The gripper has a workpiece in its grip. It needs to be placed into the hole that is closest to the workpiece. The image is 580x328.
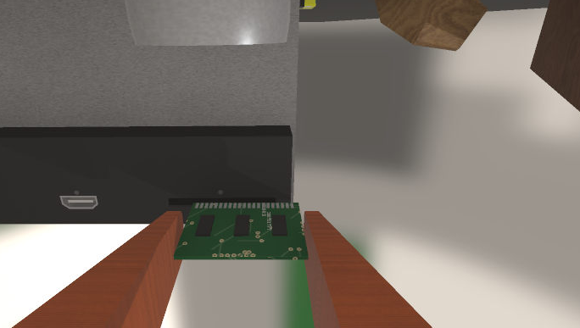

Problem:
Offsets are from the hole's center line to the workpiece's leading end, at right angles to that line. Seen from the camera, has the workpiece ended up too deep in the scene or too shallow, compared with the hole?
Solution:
Too shallow
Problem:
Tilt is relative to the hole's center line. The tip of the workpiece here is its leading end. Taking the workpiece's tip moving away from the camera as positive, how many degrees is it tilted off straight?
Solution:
-3°
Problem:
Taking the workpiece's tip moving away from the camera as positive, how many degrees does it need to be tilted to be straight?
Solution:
3°
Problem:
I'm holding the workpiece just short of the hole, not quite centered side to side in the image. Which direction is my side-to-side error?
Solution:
Rightward.
